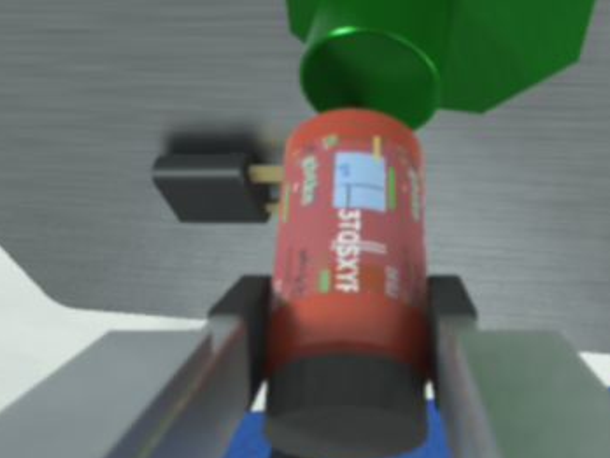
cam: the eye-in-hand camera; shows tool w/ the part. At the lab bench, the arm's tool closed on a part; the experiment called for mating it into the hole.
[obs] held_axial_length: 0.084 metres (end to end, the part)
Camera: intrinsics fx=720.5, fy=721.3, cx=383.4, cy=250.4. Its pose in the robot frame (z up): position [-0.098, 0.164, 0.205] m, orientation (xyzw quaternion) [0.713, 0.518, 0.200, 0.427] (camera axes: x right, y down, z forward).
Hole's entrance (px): (369, 88)
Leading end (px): (353, 152)
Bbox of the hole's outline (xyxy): [303, 34, 436, 135]
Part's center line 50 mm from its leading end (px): (349, 303)
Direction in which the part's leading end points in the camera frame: [0.00, -0.83, 0.56]
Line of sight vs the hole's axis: 44°
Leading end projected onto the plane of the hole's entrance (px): (368, 92)
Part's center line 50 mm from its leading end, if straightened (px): (318, 300)

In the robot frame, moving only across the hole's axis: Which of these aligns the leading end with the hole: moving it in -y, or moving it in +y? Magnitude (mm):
+y, 0.7 mm

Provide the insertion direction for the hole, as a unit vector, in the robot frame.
[0.00, 0.00, -1.00]

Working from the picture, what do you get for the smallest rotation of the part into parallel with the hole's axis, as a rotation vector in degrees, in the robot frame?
[8, -4, 0]

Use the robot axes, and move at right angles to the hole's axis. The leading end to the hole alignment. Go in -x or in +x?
-x

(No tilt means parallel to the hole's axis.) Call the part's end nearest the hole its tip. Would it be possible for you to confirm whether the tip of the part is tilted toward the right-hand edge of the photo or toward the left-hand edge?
It is tilted toward the left-hand edge.

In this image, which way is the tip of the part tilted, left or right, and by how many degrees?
Left, 9 degrees
